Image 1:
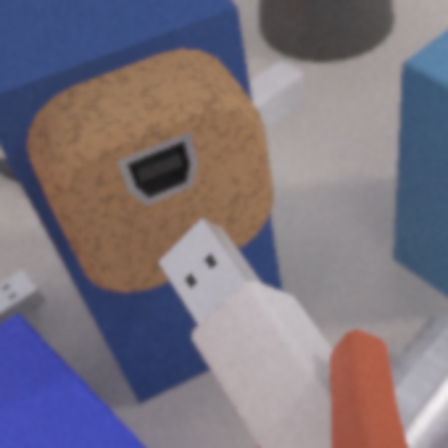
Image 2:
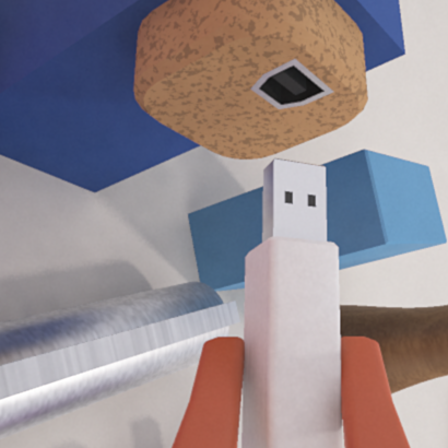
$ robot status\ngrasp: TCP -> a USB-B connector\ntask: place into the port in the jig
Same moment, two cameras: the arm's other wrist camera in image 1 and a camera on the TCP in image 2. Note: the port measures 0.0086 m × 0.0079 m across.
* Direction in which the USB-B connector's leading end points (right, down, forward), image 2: [0.00, -0.96, 0.27]
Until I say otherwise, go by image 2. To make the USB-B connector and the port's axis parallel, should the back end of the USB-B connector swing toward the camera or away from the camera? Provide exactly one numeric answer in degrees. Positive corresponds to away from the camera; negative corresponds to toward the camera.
-6
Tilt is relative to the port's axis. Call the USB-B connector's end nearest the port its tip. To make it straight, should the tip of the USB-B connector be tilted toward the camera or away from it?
The tip should be tilted 6° away from the camera.
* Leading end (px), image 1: (196, 246)
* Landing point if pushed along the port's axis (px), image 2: (287, 82)
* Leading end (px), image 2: (290, 170)
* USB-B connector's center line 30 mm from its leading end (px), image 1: (323, 432)
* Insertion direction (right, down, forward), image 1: [-0.48, -0.68, 0.55]
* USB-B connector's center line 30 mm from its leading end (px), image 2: (290, 378)
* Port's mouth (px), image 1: (162, 171)
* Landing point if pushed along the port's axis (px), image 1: (152, 172)
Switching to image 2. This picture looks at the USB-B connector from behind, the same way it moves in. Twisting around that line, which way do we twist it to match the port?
Clockwise.
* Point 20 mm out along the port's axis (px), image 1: (220, 268)
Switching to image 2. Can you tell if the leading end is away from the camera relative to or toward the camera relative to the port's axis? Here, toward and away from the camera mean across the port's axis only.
Toward
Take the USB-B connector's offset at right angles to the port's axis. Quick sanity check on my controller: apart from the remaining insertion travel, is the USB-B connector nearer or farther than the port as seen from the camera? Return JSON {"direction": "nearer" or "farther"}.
{"direction": "nearer"}
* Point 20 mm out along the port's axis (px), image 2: (293, 201)
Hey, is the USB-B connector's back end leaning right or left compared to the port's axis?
Left
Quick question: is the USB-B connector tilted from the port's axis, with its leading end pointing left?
No
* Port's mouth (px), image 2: (289, 87)
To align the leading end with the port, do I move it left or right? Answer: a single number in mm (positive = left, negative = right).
-0.3
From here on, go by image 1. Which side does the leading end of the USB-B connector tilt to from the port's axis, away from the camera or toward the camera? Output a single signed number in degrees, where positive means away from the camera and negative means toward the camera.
-6
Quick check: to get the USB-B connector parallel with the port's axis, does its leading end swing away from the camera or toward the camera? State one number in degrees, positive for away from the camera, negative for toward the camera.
6
